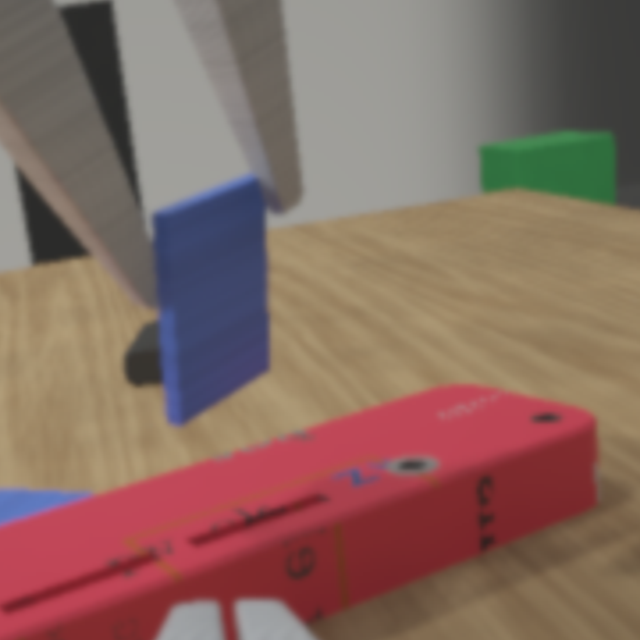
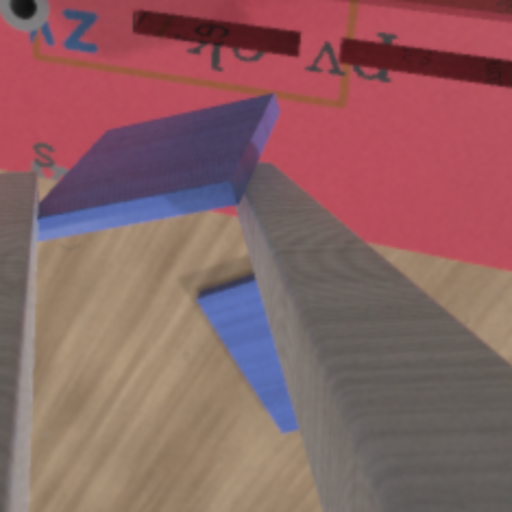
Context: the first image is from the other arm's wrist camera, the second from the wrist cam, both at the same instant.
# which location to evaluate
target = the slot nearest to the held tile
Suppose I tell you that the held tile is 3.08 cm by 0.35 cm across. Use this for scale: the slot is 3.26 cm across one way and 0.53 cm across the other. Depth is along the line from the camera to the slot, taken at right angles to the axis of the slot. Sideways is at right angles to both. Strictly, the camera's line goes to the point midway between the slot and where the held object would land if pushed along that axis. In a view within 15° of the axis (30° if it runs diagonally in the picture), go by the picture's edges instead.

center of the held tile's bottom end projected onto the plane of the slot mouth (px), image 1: [236, 514]
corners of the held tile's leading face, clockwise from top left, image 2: [107, 129], [274, 92], [280, 111], [112, 147]
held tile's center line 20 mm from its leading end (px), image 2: [163, 160]
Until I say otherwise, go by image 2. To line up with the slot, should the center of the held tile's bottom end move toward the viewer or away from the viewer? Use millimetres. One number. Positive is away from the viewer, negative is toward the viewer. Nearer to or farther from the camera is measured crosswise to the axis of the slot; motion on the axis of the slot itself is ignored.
-4.7
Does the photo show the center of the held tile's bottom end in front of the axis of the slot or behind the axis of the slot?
behind
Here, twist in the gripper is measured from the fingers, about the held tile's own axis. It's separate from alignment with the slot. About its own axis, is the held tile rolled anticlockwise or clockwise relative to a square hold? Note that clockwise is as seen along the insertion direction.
anticlockwise
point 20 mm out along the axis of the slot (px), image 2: [189, 75]
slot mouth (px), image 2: [214, 32]
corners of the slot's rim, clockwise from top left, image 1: [183, 539], [317, 493], [332, 499], [196, 547]
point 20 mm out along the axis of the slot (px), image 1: [247, 425]
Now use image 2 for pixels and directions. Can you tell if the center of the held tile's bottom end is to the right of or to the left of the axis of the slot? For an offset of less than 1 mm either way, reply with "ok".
right
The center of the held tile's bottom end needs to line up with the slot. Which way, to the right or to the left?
left
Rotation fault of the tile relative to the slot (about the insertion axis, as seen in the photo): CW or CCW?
CCW
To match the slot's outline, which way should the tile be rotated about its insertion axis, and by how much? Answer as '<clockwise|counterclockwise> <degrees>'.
clockwise 22
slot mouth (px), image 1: [259, 519]
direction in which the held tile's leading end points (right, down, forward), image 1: [0.08, 0.90, 0.44]
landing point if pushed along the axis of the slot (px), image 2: [221, 61]
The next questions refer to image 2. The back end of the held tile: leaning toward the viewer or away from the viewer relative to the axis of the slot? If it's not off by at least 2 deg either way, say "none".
toward
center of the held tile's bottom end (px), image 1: [221, 396]
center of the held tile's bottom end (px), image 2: [190, 121]
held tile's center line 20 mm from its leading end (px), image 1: [216, 301]
